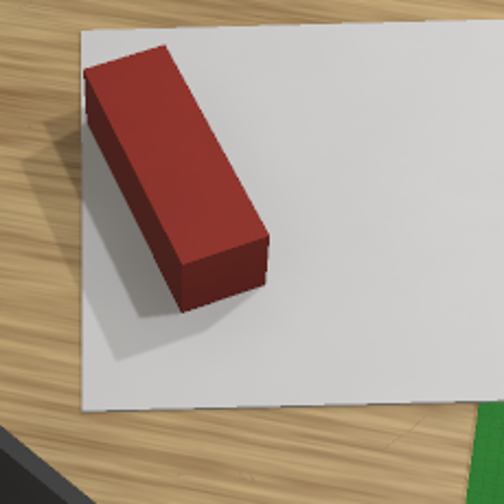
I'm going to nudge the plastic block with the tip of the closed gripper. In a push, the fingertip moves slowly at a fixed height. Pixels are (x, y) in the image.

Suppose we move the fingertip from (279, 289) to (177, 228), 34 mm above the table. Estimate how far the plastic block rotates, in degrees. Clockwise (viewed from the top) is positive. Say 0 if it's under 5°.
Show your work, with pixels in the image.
In the image, it goes mostly left.
The center of mass is at (173, 175). Projected to the push's height, it's at (173, 155).
The push's line passes below the center of mass.
Pushing left, below the center of mass, turns it clockwise.
Answer: 12
